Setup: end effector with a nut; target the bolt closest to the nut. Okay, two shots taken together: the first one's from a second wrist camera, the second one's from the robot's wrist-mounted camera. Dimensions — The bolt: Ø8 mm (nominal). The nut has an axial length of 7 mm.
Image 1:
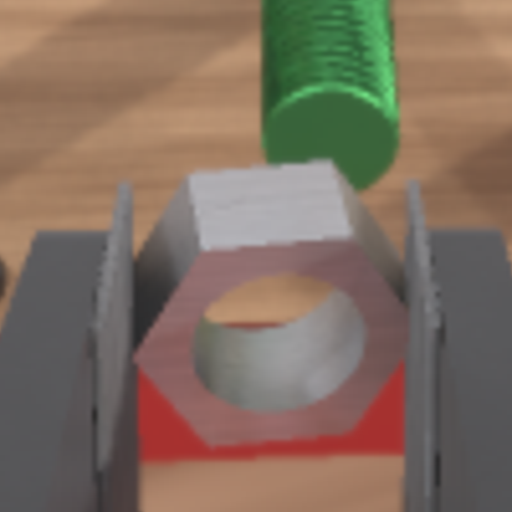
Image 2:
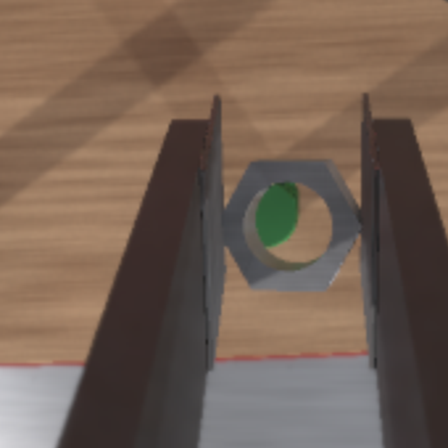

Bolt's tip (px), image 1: (330, 144)
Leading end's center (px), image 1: (260, 263)
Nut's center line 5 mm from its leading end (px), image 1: (273, 322)
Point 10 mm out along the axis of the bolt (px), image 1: (334, 253)
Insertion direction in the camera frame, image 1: [0.02, -0.63, 0.77]
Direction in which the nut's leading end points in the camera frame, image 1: [-0.11, -0.62, 0.77]
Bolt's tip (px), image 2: (263, 214)
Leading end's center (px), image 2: (297, 220)
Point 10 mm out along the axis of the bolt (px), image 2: (260, 223)
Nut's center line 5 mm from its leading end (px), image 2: (290, 225)
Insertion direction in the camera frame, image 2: [0.03, -0.06, 1.00]
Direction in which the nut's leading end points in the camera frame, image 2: [0.17, -0.06, 0.98]
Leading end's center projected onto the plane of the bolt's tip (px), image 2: (297, 211)
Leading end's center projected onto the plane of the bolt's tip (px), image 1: (261, 149)

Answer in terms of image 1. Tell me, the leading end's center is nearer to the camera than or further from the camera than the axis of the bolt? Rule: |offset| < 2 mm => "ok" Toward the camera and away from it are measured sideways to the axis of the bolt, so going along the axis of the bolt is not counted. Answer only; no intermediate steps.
ok

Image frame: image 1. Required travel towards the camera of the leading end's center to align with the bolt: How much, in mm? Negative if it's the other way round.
0

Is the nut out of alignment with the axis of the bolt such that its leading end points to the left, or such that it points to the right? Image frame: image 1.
Left

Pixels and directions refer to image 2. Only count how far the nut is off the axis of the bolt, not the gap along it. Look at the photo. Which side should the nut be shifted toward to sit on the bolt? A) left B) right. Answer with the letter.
A
